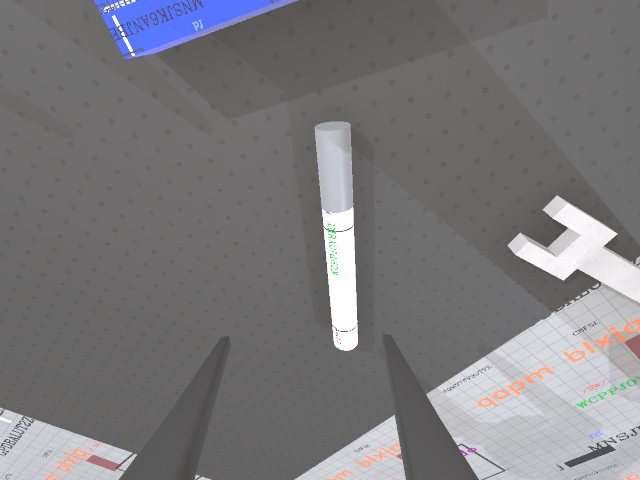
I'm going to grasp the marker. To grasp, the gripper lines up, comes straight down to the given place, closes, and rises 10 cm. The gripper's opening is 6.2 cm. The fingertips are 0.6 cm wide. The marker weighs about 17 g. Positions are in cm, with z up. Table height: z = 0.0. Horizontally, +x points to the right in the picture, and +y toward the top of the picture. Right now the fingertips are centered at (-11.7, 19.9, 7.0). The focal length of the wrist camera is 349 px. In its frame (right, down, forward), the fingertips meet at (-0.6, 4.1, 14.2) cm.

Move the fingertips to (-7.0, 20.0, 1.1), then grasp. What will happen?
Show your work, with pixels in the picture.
Open fingertips: (340, 257) and (453, 255)
Their height above the table: 1.1 cm
Way in: a finger hits the marker at (340, 259).
Answer: A finger hits the marker on the way in.

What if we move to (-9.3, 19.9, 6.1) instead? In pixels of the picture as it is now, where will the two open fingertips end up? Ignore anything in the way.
(290, 325) and (436, 323)

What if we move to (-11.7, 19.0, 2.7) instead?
(251, 289) and (368, 287)

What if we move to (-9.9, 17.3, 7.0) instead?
(280, 381) and (419, 379)

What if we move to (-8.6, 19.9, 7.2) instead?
(306, 346) and (462, 344)
